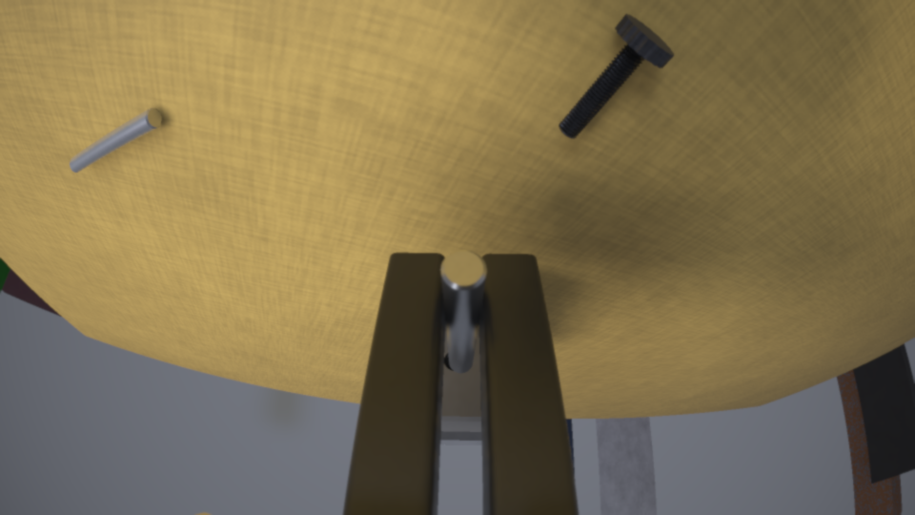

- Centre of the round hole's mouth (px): [454, 360]
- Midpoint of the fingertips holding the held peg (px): [462, 278]
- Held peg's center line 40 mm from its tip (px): [463, 274]
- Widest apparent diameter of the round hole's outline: 21 px
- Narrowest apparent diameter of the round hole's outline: 20 px
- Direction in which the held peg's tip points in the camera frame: [0.00, 0.48, 0.88]
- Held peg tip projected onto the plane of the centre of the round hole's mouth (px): [458, 378]
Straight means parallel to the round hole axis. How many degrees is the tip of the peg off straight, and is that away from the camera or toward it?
3°, away from the camera
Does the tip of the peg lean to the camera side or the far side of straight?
It leans to the far side, by 3°.
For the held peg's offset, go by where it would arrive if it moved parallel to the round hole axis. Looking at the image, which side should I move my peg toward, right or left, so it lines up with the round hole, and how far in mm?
Left, 1.5 mm
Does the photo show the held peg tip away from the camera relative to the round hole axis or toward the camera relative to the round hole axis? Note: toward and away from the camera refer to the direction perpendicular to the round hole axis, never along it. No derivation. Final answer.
Toward
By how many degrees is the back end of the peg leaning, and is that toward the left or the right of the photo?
2°, toward the left.
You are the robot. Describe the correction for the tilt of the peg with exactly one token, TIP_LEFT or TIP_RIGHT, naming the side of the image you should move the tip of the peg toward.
TIP_LEFT
